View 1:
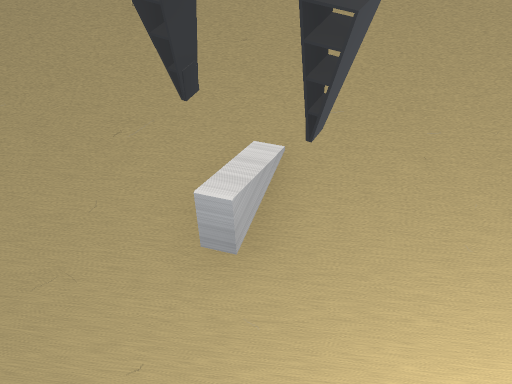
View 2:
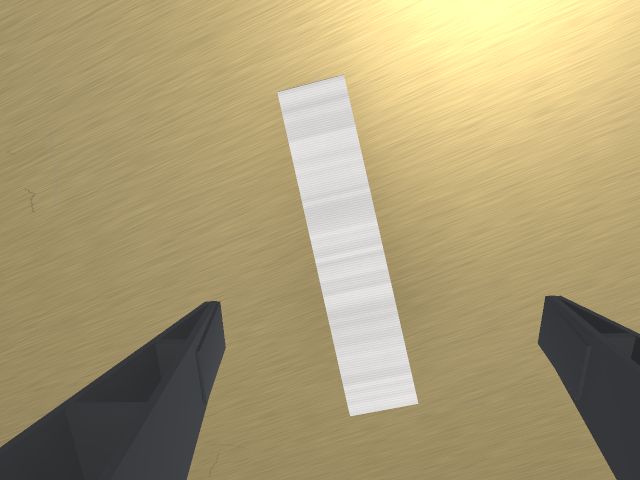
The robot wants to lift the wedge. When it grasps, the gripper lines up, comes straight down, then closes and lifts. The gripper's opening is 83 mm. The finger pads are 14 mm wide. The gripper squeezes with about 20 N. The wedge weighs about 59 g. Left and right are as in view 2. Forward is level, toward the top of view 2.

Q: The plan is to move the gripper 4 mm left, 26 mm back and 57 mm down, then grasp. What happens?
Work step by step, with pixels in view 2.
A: Open fingertips: [247, 303] and [461, 300]
Their height above the table: 14 mm
Way in: clear.
The fingers overlap it by 26 mm from their tips.
Width at the pads: 26 mm
Once gripped, the pads press on it about 5° from head-on.
Weight: about 59 g
Center of mass: [355, 274], 13 mm horizontally from the middle of where it's gripped
The pads can hold that.
Answer: It's held firmly, and lifts cleanly.
